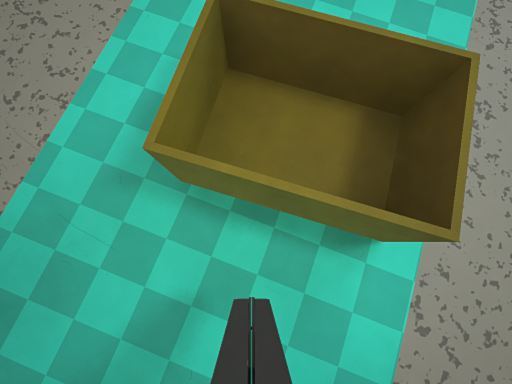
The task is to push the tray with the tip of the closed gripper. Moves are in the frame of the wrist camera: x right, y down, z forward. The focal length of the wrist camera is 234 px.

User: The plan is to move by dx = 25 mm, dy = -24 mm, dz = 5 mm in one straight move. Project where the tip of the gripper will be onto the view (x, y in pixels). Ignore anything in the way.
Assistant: [306, 247]

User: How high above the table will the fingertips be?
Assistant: 47 mm

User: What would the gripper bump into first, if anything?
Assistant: Nothing

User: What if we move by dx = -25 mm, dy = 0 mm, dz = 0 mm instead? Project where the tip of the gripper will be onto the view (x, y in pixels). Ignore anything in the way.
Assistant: [193, 305]

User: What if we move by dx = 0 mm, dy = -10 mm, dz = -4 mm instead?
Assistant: [251, 286]

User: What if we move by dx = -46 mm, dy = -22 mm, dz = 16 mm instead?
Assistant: [158, 244]
